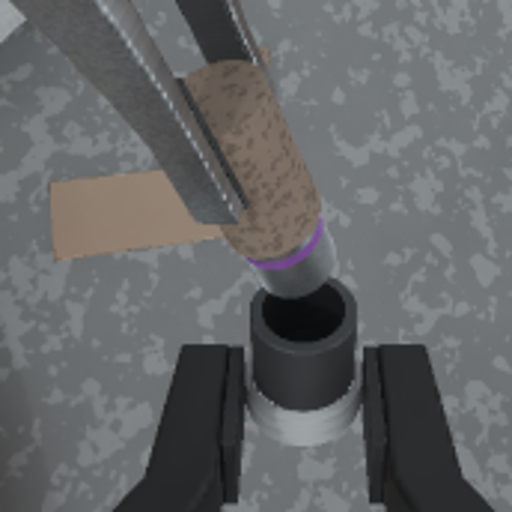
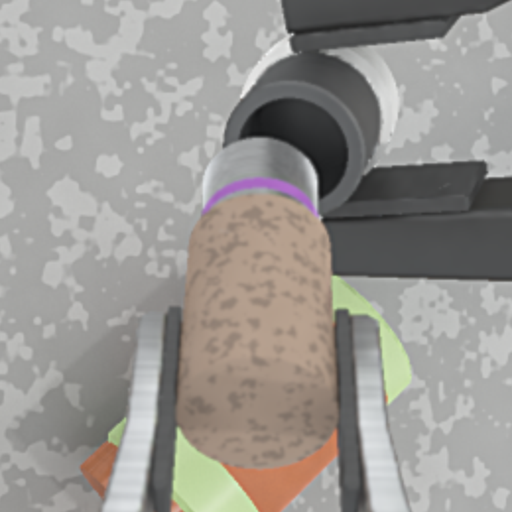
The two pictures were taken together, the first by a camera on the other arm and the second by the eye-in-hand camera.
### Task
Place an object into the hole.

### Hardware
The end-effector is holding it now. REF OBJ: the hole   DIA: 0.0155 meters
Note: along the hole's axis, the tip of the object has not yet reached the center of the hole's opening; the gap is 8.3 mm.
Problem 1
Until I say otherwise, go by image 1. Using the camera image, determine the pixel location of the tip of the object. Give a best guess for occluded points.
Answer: [298, 263]
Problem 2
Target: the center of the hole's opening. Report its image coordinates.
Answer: [303, 308]
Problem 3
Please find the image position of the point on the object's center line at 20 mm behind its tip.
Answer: [261, 192]
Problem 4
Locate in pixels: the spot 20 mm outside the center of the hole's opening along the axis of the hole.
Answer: [303, 224]
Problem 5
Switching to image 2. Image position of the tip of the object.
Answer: [260, 182]
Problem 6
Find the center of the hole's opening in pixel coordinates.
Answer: [292, 152]
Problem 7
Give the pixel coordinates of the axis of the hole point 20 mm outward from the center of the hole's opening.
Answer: [259, 205]
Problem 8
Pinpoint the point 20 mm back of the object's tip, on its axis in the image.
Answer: [258, 281]
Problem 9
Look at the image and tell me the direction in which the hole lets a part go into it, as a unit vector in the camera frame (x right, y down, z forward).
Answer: [0.23, -0.41, 0.88]
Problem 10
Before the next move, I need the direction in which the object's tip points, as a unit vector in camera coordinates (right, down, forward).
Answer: [0.01, -0.65, 0.76]
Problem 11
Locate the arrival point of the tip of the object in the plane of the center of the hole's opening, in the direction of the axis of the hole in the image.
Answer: [273, 161]
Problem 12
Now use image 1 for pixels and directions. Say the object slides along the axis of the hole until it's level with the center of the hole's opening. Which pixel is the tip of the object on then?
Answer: [298, 296]
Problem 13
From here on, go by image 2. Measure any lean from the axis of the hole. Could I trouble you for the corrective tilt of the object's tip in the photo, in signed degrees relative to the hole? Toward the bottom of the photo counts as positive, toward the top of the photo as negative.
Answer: +16°
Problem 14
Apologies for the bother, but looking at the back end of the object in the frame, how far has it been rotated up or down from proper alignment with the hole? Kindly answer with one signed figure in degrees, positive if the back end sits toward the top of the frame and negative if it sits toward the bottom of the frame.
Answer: -16°
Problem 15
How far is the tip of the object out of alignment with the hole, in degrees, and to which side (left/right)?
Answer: 12 degrees, left
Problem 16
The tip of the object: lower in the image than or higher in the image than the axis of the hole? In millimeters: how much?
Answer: 1.5 mm lower
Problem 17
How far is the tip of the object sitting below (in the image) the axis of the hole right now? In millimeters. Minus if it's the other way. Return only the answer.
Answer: 1.5
